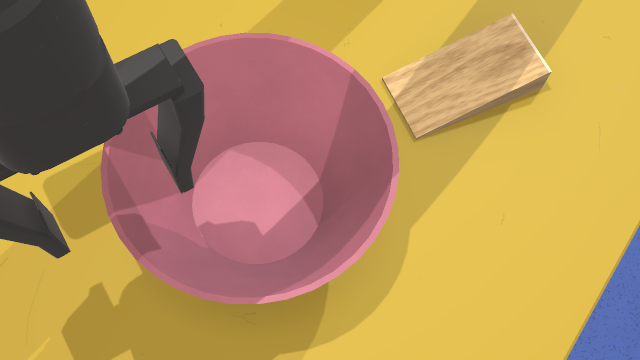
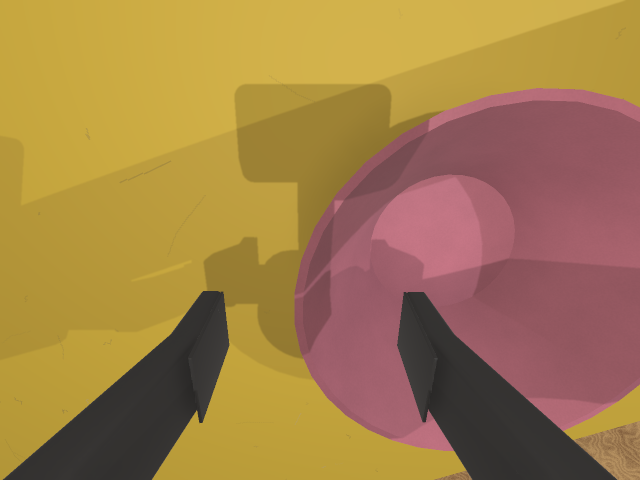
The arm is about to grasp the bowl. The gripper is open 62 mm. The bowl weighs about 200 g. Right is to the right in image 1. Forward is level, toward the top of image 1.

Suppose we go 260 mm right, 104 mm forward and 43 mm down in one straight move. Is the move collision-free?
No.
